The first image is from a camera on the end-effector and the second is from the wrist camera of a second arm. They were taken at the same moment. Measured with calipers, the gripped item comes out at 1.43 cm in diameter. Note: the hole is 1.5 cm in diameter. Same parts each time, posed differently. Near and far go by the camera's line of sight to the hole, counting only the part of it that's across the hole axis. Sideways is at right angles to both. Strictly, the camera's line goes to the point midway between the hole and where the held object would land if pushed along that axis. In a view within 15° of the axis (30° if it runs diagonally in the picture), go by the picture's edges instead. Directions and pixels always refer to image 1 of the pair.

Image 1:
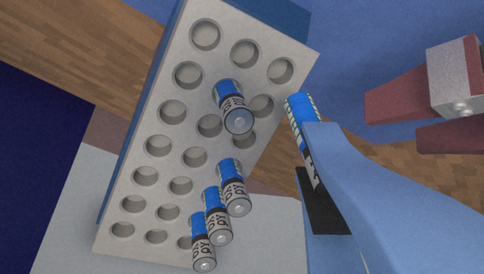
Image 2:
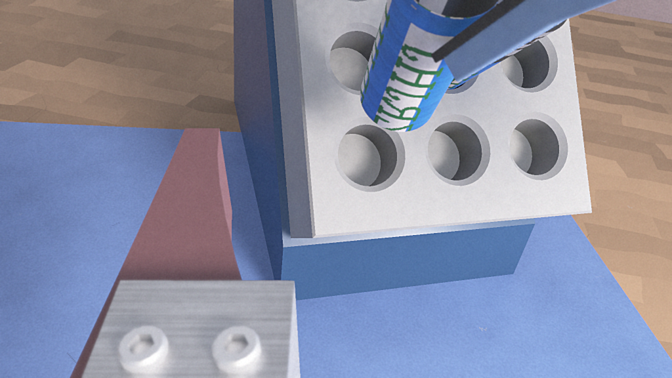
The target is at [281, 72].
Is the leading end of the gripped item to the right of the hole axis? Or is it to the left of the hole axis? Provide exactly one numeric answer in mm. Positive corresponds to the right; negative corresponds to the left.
0.0
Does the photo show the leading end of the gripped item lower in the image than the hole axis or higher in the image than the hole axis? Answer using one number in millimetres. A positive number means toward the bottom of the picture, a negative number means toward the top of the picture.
7.2
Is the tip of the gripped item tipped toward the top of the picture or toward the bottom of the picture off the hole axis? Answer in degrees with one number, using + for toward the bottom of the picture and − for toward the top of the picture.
-18
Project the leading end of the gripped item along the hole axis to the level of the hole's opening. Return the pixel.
[281, 85]
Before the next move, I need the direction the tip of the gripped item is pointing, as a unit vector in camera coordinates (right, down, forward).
[-0.15, -0.72, 0.68]

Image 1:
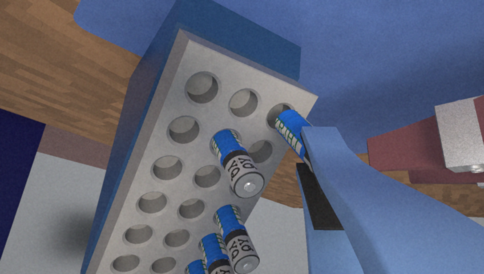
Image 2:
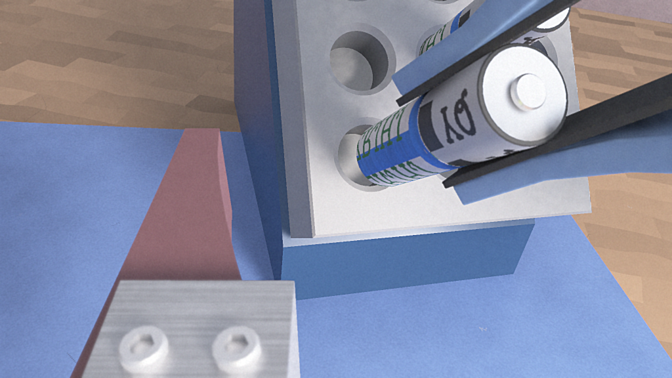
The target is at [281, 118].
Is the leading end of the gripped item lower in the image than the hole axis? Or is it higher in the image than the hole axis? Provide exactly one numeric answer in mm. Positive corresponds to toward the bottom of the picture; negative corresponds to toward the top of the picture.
-1.1
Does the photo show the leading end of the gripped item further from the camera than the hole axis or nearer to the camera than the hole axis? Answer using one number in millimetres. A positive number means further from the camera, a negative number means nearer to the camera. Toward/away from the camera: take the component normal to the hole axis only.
-1.3
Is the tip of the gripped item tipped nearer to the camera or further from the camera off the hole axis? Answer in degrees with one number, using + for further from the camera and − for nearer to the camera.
1
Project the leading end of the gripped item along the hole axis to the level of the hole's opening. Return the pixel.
[281, 115]
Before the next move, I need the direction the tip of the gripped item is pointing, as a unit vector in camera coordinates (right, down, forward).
[-0.29, -0.48, 0.83]

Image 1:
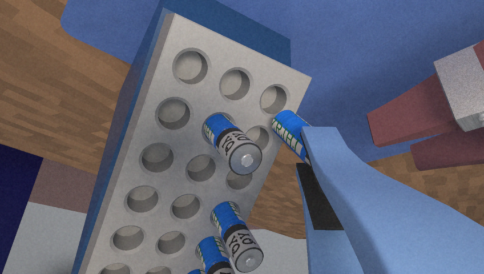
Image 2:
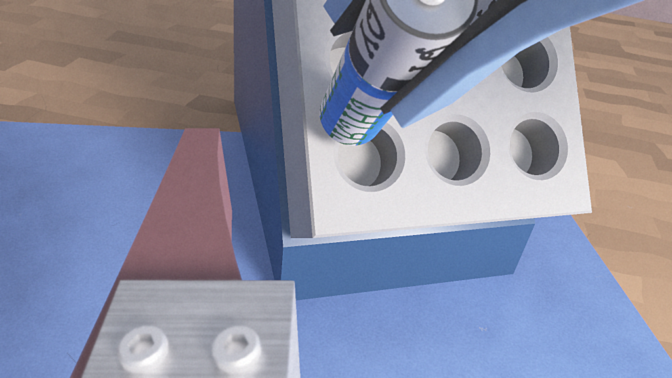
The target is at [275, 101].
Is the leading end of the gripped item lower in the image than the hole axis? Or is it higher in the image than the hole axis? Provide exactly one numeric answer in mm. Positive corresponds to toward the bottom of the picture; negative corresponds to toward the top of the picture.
7.1
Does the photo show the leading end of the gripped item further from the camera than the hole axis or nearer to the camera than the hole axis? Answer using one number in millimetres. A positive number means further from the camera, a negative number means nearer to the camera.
7.1
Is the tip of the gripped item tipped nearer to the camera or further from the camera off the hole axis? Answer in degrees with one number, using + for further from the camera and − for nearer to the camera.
-5
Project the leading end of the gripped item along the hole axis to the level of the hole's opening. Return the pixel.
[278, 118]
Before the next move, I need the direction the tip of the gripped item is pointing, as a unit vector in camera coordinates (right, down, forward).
[-0.36, -0.47, 0.81]

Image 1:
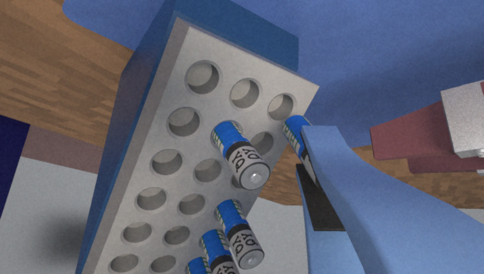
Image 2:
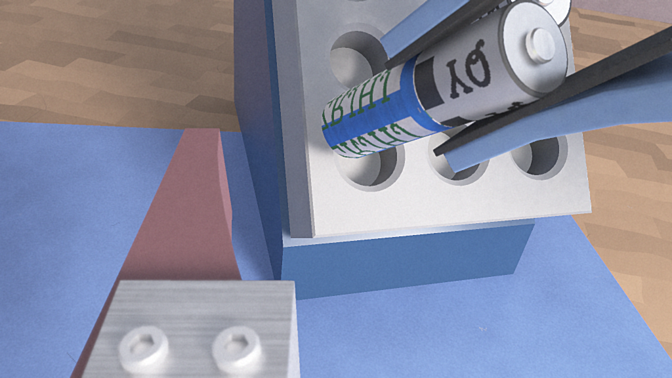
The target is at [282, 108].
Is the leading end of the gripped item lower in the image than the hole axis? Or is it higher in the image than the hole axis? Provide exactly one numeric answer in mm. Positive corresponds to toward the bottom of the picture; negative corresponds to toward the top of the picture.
2.9
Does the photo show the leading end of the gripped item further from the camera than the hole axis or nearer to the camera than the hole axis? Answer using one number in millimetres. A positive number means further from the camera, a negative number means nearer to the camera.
8.3
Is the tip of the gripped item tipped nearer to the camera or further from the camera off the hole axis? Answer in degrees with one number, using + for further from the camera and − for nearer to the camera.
14
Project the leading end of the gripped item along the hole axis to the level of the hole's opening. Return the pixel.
[288, 120]
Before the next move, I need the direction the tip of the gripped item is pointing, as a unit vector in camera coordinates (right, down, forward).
[-0.12, -0.40, 0.91]

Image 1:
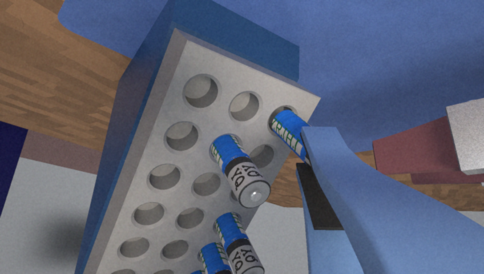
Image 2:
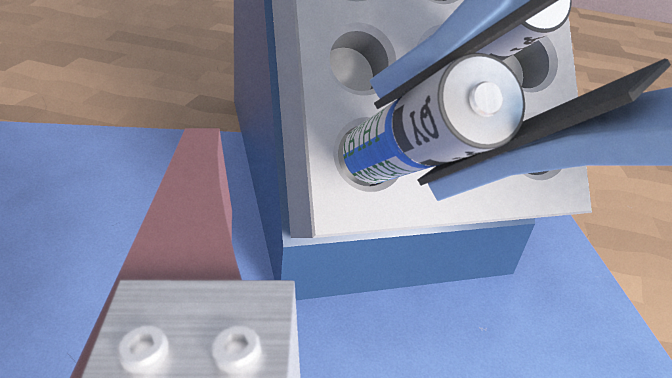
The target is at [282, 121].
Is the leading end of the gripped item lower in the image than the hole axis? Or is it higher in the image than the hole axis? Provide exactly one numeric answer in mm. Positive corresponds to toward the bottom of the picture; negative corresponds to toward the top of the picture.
0.0
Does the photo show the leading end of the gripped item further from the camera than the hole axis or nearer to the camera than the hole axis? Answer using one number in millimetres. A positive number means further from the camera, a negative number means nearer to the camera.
0.0
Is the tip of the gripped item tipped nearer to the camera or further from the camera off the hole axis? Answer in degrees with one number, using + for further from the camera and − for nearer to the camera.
0
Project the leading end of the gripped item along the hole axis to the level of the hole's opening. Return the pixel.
[282, 121]
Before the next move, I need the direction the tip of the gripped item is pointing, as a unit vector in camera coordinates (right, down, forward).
[-0.36, -0.47, 0.81]

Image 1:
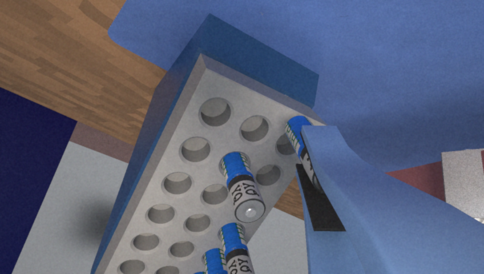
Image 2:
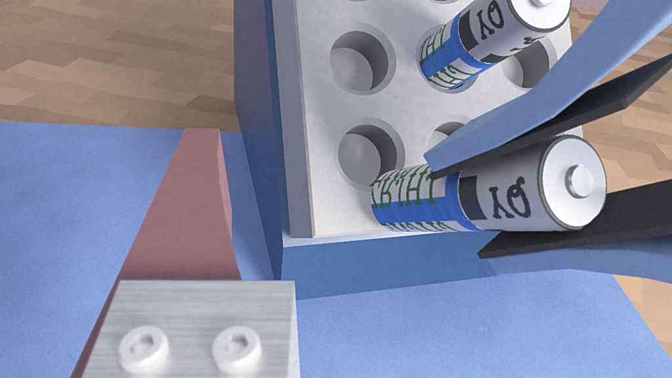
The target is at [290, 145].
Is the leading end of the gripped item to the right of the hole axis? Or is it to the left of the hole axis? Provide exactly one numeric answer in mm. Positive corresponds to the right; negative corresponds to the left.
8.7
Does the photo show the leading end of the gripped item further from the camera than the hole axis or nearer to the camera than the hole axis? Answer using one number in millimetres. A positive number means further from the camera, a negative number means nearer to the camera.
-8.8
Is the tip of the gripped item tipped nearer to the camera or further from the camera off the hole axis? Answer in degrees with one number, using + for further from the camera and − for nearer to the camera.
9
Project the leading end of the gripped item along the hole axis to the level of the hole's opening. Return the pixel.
[295, 125]
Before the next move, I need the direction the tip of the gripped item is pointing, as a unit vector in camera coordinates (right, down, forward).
[-0.07, -0.40, 0.91]
